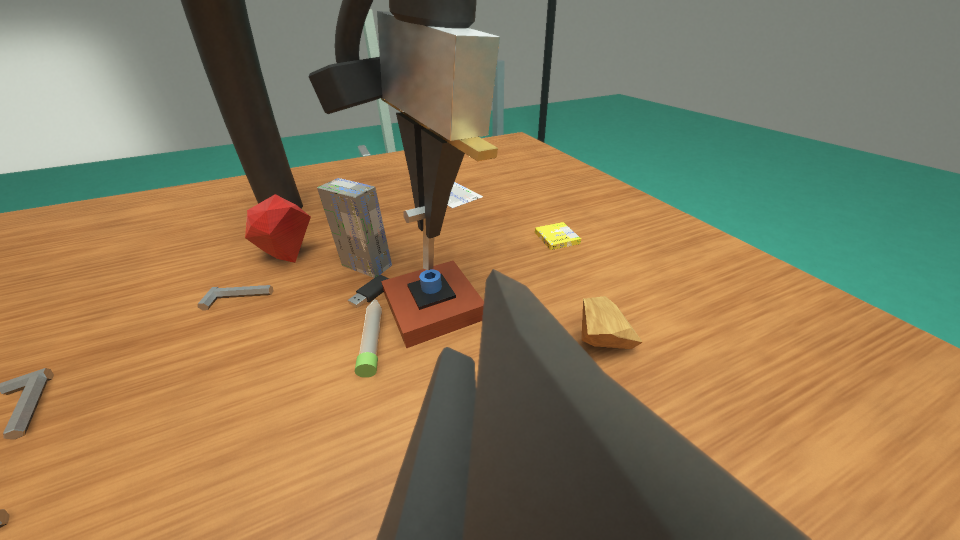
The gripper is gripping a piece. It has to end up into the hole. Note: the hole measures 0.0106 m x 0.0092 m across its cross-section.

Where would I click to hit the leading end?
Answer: (428, 267)
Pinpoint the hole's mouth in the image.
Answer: (430, 275)
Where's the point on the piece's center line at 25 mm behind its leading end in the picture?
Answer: (428, 242)
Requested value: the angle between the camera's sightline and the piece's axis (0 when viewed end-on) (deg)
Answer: 51°
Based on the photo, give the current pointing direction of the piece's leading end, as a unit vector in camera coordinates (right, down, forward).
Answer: [-0.11, 0.77, 0.63]
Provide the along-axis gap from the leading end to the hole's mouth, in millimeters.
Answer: 11.4 mm
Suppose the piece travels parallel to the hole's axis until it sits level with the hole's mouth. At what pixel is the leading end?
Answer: (429, 277)
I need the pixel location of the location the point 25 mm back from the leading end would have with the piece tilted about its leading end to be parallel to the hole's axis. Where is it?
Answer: (424, 241)
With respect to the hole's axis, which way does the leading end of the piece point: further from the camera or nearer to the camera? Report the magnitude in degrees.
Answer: further, 4°
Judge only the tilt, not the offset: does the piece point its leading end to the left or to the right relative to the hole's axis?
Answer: left
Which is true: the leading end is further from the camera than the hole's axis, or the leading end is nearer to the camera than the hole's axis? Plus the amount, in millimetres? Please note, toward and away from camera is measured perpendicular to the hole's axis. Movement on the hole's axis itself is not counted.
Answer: nearer, 3.0 mm
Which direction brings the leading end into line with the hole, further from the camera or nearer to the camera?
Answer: further
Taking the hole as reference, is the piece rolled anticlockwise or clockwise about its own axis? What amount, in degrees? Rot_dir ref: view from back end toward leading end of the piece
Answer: Can't tell exactly from this view: probably between 5° clockwise and 29° anticlockwise. I'd look again from closer, or from another side.
